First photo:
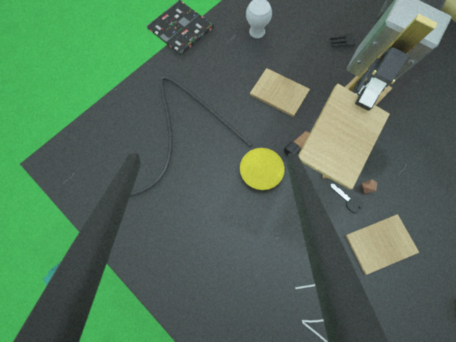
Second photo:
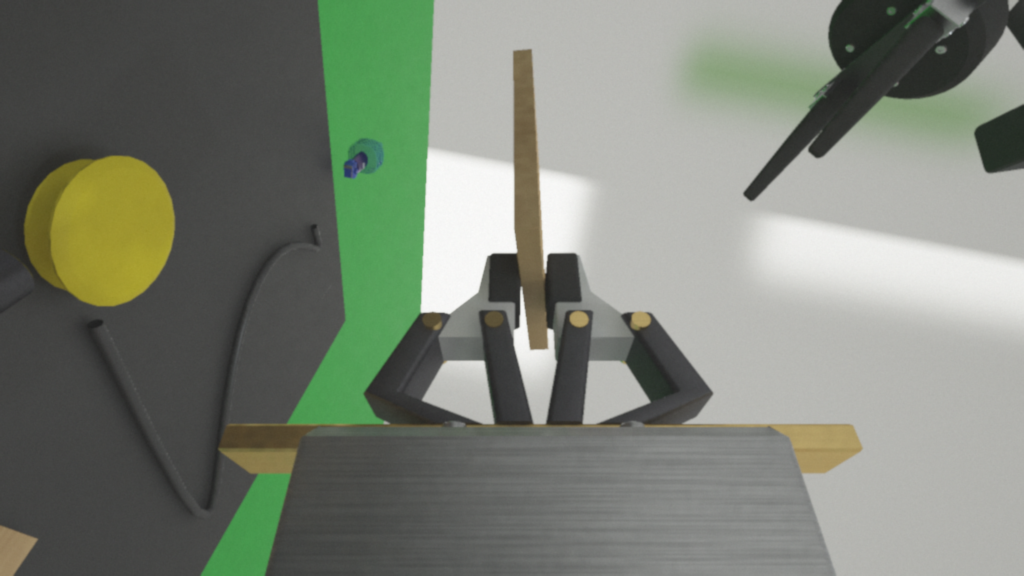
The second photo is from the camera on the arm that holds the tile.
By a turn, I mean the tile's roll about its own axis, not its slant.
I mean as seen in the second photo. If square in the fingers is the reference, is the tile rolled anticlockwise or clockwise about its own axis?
anticlockwise
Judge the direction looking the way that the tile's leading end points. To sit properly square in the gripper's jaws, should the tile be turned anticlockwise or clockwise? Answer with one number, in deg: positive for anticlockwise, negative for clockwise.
-5
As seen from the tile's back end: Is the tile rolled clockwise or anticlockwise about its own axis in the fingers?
anticlockwise
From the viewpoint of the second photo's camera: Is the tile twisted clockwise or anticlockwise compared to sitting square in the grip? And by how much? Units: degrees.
anticlockwise, 5°
